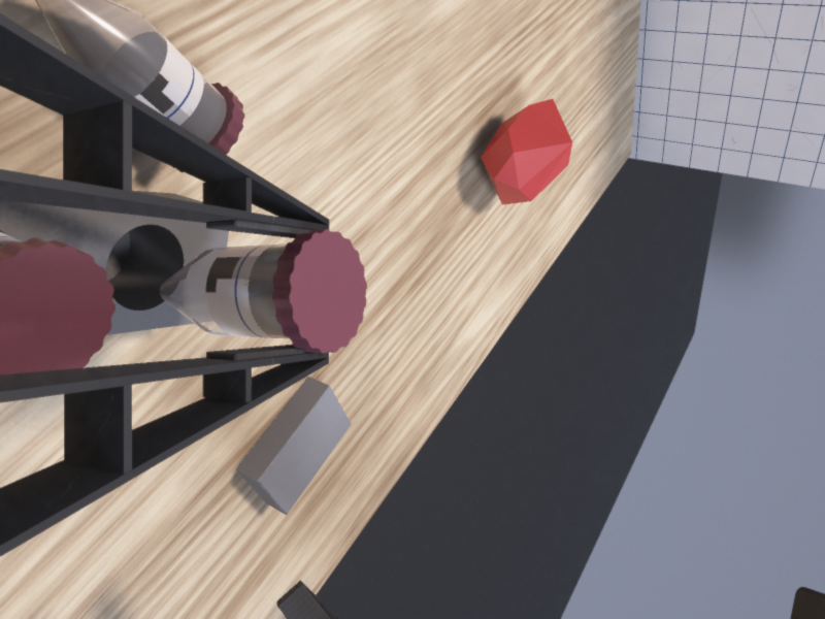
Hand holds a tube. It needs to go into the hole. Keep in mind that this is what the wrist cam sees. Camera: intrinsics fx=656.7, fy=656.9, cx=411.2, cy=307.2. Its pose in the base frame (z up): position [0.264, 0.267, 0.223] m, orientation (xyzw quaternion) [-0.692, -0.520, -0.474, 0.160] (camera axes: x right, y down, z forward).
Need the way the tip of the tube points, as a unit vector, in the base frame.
[0.24, -0.10, -0.97]

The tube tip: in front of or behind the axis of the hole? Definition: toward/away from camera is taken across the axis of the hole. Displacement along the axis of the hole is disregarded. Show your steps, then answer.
Tip at (168,291), hole at (146,268)
Gap along the axis ≈ 3.6 mm
Pushed straight in, it lands at (160,287)
Its miss has a component of 20.7 px away from the viewer
Scale that way ≈ 2.89 px/mm
Offset = 20.7 / 2.89 = 7.2 mm
Answer: Behind

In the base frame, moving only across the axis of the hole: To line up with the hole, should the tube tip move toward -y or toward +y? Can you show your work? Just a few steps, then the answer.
Move toward the bottom of the picture ≈ -3.8 mm, along [0.75, -0.66, 0.00]
Move away from the viewer ≈ -7.2 mm, along [0.66, 0.75, 0.00]
y: -3.8 × -0.66 + -7.2 × 0.75 = -2.9 mm
Answer: -y

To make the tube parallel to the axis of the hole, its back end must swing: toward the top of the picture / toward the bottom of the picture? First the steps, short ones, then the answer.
Tip at (168,291)
50 mm back along its center line: (301,291)
If it were straight, that would be at (296,343)
The difference has a component of 49.5 px toward the top of the picture
At about 4.02 px/mm, that's 49.5 / 4.02 = 12.3 mm
Its back end leans asin(12.3 / 50) = 14° that way, so its tip points toward the bottom of the picture
Answer: Down

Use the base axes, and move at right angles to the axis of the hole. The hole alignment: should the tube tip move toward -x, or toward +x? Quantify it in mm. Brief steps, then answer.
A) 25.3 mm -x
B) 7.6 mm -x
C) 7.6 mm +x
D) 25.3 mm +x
Move toward the bottom of the picture ≈ -3.8 mm, along [0.75, -0.66, 0.00]
Move away from the viewer ≈ -7.2 mm, along [0.66, 0.75, 0.00]
x: -3.8 × 0.75 + -7.2 × 0.66 = -7.6 mm
Answer: B

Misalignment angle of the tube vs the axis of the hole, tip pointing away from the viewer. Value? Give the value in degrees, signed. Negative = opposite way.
5

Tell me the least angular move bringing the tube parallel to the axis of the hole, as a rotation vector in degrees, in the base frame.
[6, 14, 0]

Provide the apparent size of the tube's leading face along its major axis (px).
21

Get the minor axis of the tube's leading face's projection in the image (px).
17

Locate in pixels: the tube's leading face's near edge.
(160,288)

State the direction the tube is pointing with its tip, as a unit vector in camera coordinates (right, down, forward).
[-0.85, -0.01, 0.52]
